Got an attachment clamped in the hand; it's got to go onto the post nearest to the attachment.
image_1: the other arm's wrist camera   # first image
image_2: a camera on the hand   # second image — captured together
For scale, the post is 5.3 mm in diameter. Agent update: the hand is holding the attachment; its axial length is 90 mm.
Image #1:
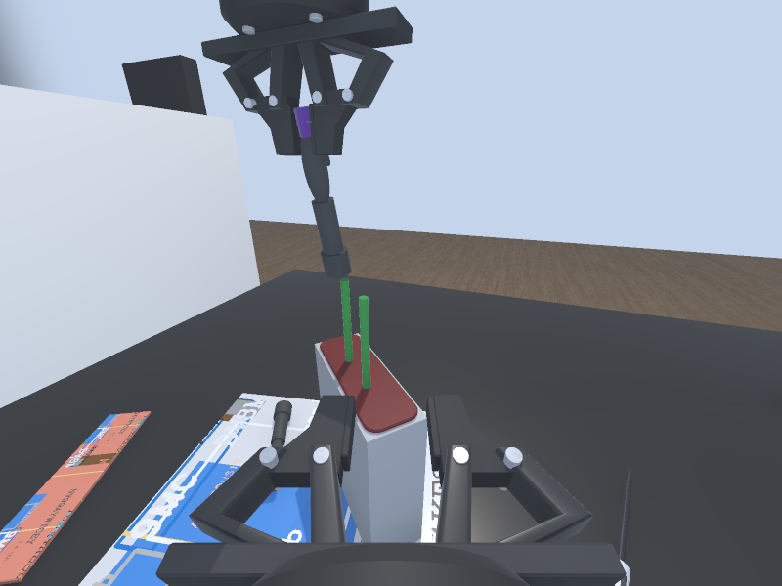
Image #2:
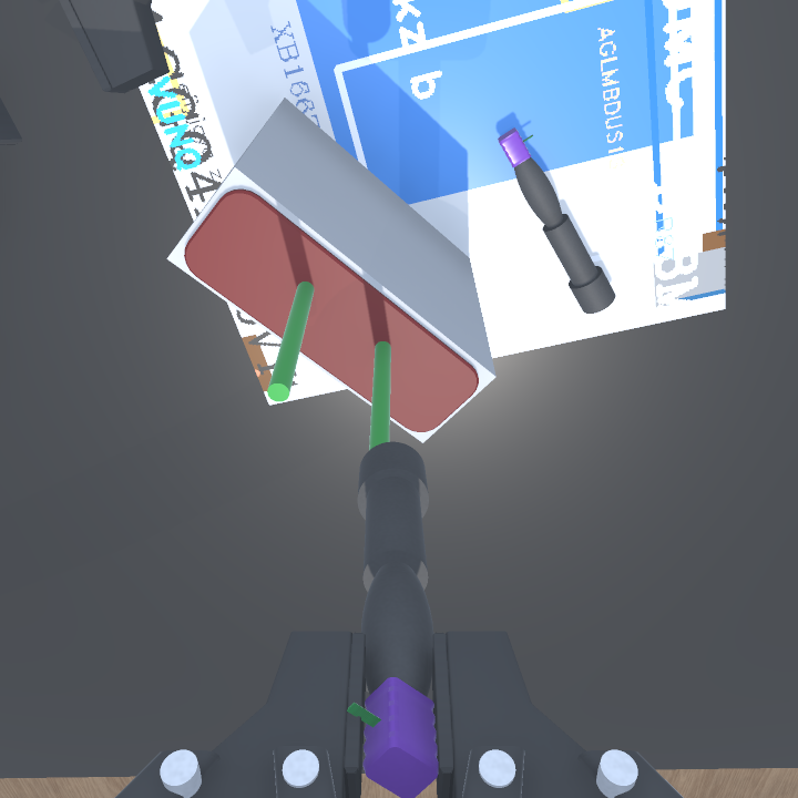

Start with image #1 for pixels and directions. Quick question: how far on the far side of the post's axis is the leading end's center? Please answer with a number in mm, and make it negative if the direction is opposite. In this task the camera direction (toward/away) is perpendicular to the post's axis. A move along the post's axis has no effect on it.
1.2
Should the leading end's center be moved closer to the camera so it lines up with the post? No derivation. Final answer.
Yes
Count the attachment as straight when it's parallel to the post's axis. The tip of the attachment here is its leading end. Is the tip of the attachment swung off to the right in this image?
Yes.
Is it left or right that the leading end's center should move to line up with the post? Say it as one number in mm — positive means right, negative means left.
3.3
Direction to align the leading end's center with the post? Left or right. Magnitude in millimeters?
3.3 mm right
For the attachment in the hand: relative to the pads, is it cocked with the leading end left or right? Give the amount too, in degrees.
1.3° right
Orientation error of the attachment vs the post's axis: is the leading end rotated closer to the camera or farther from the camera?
Farther
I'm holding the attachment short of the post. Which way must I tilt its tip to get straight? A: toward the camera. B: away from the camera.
A
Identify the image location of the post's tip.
[344, 279]
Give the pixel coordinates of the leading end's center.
[338, 272]
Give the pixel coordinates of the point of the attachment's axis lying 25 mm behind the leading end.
[330, 235]
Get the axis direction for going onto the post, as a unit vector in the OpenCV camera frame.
[0.00, 0.92, 0.38]
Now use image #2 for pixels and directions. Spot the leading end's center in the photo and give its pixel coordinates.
[392, 471]
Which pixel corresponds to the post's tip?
[378, 461]
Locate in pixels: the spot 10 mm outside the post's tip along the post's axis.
[377, 486]
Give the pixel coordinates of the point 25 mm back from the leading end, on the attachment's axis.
[393, 522]
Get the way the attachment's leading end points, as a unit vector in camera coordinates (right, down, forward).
[-0.02, -0.35, 0.94]
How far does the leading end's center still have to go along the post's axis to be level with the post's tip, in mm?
4.9 mm
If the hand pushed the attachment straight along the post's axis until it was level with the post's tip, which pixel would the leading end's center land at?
[392, 459]
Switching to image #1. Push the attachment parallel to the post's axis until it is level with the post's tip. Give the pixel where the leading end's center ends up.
[339, 279]
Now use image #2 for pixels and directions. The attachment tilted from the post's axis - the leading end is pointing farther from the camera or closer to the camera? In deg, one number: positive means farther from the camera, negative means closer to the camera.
12.5
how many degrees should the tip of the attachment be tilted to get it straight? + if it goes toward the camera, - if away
+12.5°
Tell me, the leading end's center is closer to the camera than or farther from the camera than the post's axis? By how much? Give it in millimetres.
0.8 mm closer
